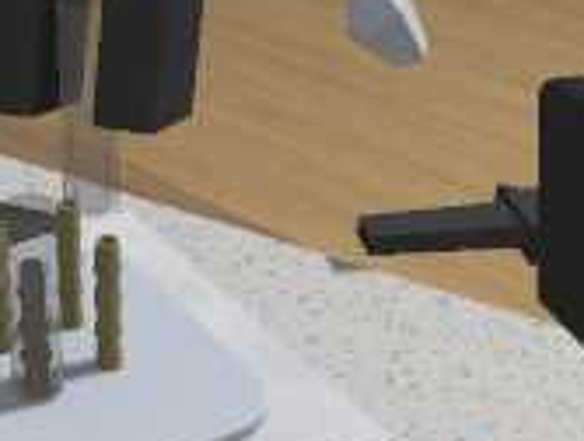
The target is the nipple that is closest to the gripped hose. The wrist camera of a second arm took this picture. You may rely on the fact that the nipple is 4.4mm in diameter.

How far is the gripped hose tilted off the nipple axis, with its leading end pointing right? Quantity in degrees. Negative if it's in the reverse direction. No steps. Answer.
0
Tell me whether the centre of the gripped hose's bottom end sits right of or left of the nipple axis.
Left
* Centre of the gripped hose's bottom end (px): (90, 203)
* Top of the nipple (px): (107, 240)
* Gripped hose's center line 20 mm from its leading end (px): (87, 77)
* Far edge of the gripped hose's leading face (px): (90, 189)
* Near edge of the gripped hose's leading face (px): (90, 216)
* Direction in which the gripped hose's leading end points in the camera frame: [0.02, 0.87, 0.49]
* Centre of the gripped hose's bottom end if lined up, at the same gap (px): (106, 205)
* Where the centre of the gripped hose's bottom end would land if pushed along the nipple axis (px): (91, 238)
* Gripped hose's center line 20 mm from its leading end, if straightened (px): (87, 77)
